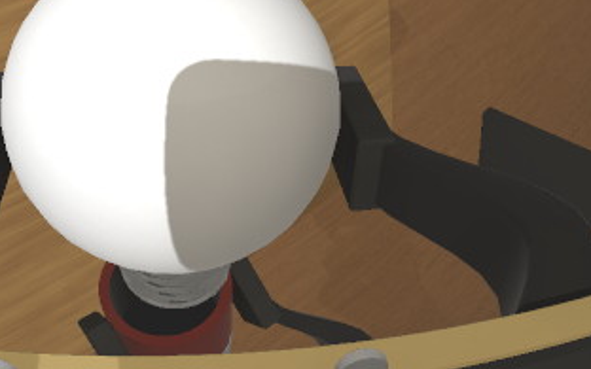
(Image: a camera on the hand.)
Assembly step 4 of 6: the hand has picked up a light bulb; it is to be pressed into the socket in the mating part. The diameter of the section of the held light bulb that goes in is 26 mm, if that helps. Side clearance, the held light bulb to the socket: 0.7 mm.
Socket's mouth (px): (164, 286)
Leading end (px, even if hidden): (174, 262)
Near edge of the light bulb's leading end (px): (181, 306)
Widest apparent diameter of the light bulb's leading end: 102 px
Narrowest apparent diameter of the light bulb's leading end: 87 px
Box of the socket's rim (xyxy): [109, 239, 221, 336]
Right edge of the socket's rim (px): (220, 277)
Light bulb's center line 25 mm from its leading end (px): (172, 209)
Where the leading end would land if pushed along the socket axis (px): (177, 281)

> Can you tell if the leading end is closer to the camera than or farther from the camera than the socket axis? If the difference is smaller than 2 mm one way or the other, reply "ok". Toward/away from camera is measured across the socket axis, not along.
ok

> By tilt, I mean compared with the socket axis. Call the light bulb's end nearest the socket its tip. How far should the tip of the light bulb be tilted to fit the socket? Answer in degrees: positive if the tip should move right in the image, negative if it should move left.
+3°

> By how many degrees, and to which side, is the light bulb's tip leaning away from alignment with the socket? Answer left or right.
3 degrees, left

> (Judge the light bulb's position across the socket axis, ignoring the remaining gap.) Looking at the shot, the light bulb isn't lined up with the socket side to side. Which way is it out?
Right

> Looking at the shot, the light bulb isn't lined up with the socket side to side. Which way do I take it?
Left

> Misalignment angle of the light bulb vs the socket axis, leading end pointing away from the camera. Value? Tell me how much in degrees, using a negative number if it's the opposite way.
1

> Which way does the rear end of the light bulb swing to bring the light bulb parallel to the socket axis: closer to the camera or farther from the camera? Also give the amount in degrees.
1 deg farther
